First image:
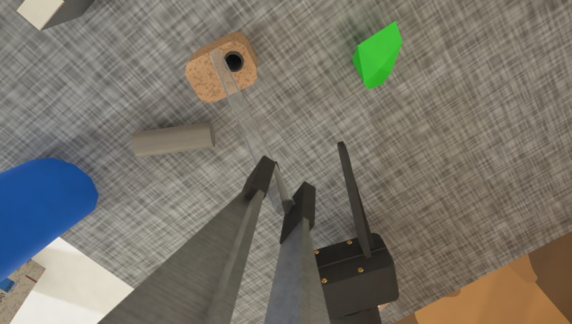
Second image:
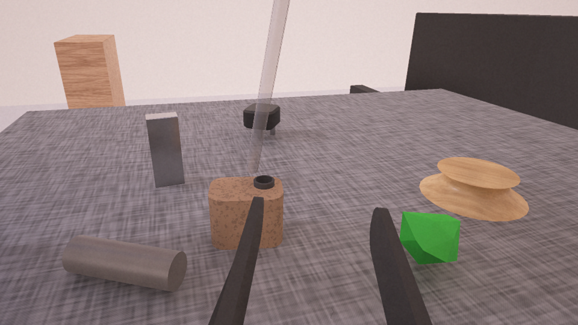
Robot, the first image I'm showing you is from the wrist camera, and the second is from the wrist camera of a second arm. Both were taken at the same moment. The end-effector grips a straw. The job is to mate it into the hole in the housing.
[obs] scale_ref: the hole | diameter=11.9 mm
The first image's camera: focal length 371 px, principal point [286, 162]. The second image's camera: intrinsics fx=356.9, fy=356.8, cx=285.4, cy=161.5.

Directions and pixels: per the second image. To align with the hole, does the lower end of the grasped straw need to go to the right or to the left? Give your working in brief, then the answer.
Tip at [251, 169], hole at [264, 179]
Gap along the axis ≈ 2.8 mm
Pushed straight in, it lands at [251, 173]
Its miss has a component of 12.1 px to the left
Scale that way ≈ 1.41 px/mm
Offset = 12.1 / 1.41 = 8.6 mm
So: right

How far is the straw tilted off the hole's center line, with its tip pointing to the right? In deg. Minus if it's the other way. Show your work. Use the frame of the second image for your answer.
Tip at [251, 169]
50 mm back along its center line: [262, 109]
If it were straight, that would be at [250, 101]
The difference has a component of 12.1 px to the right
At about 1.54 px/mm, that's 12.1 / 1.54 = 7.9 mm
Its tail end leans asin(7.9 / 50) = 9° that way, so its tip points to the left
So: -9

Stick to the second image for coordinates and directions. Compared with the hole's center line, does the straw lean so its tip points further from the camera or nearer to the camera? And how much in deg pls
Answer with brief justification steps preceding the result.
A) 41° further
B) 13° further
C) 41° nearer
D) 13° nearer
If it were straight, the straw would be seen about 65° from end-on
It's seen about 52° from end-on
Its tail end leans 65 - 52 = 13° nearer to the camera, so its tip points further from the camera
So: B

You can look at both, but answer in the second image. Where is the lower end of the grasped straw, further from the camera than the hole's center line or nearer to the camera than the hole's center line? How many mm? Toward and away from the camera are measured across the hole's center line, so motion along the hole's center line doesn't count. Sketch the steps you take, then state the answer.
The second image: tip at [251, 169], hole at [264, 179]
The first image: tip at [216, 55], hole at [233, 62]
Let g be the gap along the axis, d the offset away from the second image's camera, and s the offset to the right in the second image
s ≈ -8.6 mm
In the second image it looks 6.9 mm out along the axis: 0.9 g + 0.44 d + 0.01 s = 6.9
In the first image it looks -2.0 mm out along the axis: 0.25 g - 0.77 d - 0.59 s = -2.0
Solving: g = 2.8 mm, d = 10.1 mm
So: 10.1 mm further
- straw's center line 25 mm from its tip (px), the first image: [222, 69]
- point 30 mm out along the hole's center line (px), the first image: [231, 73]
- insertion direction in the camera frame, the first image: [-0.08, -0.49, 0.87]
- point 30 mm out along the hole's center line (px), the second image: [263, 139]
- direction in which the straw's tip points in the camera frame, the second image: [-0.19, 0.79, 0.58]
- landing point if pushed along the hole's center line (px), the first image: [216, 54]
